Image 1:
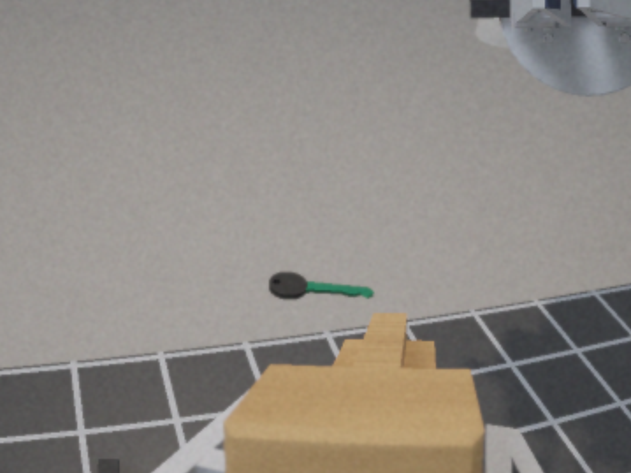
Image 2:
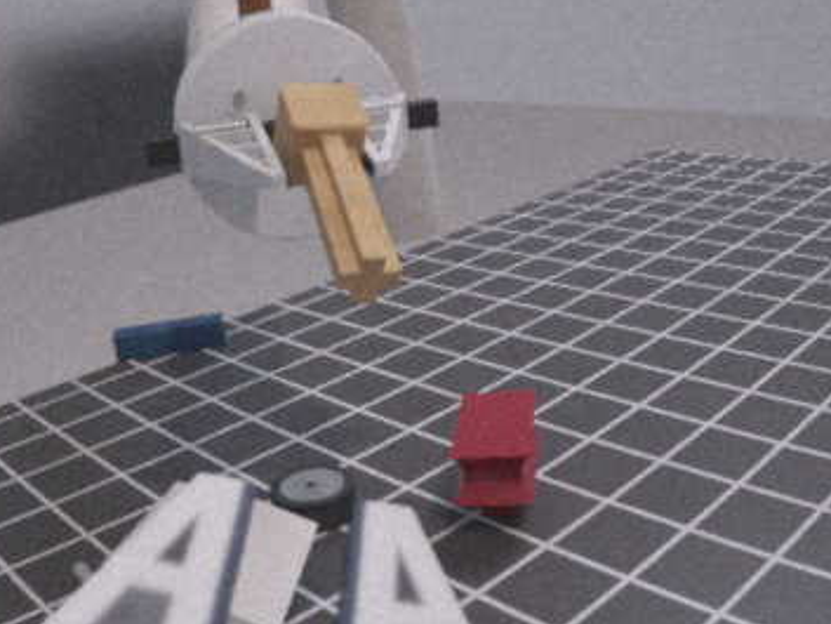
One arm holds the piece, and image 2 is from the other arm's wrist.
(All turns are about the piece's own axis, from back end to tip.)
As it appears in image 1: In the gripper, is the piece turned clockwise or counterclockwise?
Counterclockwise
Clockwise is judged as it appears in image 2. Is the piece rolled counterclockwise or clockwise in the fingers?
Clockwise
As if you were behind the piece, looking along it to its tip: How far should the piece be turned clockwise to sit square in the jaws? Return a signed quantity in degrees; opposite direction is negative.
8
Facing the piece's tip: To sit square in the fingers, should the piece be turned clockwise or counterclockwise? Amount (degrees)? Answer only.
8° counterclockwise
